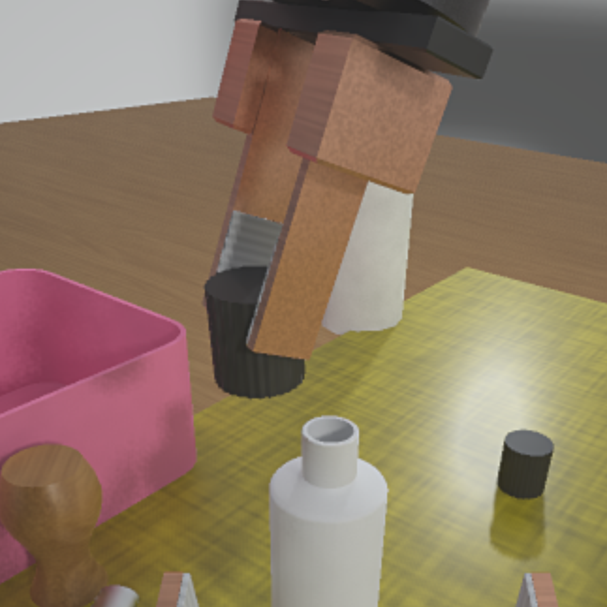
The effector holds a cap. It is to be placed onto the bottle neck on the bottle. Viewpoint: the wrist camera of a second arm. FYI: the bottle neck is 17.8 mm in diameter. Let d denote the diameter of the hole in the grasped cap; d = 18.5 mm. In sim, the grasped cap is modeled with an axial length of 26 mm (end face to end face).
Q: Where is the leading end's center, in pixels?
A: (260, 375)
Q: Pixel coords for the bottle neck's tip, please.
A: (330, 430)
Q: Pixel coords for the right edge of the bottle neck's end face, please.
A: (359, 430)
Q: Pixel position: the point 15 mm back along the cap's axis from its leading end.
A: (256, 324)
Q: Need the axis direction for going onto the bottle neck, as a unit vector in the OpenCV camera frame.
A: [-0.05, 0.84, 0.54]
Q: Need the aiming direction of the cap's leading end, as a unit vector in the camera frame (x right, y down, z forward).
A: [-0.01, 0.82, 0.57]
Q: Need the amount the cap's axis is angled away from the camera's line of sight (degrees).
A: 60.6
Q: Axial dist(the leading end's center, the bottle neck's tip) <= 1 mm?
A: no
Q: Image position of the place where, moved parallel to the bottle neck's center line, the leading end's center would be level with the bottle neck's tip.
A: (262, 459)
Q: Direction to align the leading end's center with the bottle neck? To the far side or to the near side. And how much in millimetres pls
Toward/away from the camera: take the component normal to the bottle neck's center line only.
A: 16.2 mm to the far side
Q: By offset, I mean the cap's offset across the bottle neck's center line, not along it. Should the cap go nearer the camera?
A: No
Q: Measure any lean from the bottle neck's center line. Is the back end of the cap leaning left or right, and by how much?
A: Left, 2.1°
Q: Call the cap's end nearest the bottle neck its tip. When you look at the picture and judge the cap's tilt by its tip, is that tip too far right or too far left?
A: The tip is too far right.
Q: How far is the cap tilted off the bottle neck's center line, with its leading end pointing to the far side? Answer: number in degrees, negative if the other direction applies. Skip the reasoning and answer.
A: 2.0
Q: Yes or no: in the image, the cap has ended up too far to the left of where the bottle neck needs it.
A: Yes
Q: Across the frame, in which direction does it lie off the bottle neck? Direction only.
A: left
